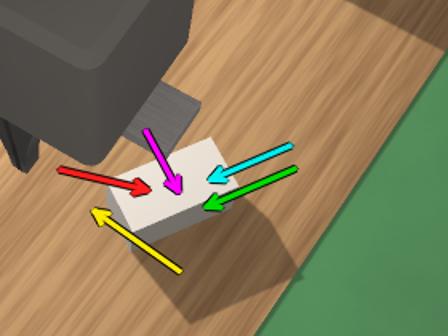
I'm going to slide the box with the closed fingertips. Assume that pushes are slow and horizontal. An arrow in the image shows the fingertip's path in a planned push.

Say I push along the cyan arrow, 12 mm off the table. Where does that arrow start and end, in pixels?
From [290, 145] to [211, 179]

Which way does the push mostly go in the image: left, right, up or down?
left

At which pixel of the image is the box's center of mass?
[170, 194]

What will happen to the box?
It slides along with almost no turn.
